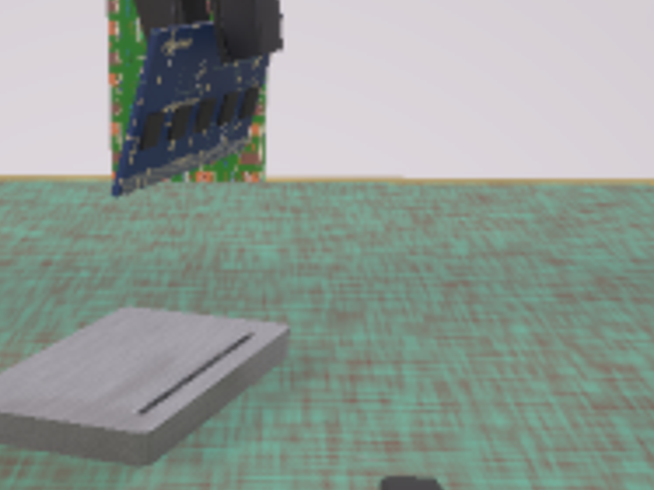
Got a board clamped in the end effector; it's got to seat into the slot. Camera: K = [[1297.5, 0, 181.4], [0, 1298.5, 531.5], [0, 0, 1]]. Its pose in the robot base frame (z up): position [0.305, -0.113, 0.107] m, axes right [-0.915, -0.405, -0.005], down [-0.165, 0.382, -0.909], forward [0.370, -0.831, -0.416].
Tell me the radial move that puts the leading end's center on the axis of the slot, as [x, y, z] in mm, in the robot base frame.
[-0.1, -9.8, 0.0]
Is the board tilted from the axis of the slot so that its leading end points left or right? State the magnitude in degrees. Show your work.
Leading end at x=183, y=171
20 mm back along its center line: x=207, y=84
If it were straight, that would be at x=183, y=79
The difference has a component of 24.0 px right
At about 4.47 px/mm, that's 24.0 / 4.47 = 5.4 mm
Its top leans asin(5.4 / 20) = 16° that way, so its leading end points left
So: 16° left
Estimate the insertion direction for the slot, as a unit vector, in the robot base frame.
[0.00, 0.00, -1.00]
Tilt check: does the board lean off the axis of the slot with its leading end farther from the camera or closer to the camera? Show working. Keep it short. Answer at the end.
If it were straight, the board would be seen about 81° from end-on
It's seen about 75° from end-on
Its top leans 81 - 75 = 6° closer to the camera, so its leading end points farther from the camera
So: Farther
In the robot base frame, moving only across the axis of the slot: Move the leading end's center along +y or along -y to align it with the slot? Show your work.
Move right ≈ 4.0 mm, along [-0.92, -0.40, 0.00]
Move farther from the camera ≈ 9.0 mm, along [0.40, -0.92, 0.00]
y: 4.0 × -0.4 + 9.0 × -0.92 = -9.9 mm
So: -y
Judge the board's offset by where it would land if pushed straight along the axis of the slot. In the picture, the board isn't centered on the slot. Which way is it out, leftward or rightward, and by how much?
Leftward, 4.0 mm
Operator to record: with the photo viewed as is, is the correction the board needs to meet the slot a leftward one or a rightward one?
Rightward
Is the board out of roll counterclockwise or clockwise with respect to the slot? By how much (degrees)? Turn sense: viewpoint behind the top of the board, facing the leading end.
0°
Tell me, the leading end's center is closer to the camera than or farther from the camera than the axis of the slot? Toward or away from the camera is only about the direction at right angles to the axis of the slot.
Closer
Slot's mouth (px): x=200, y=368
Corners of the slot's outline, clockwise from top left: x=134, y=411, x=246, y=332, x=254, y=333, x=144, y=412
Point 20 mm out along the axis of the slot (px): x=200, y=290
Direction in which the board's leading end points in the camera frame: [-0.26, 0.82, 0.50]
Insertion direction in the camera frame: [0.00, 0.91, 0.42]
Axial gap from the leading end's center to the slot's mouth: 50.2 mm
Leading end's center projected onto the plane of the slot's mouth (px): x=184, y=379
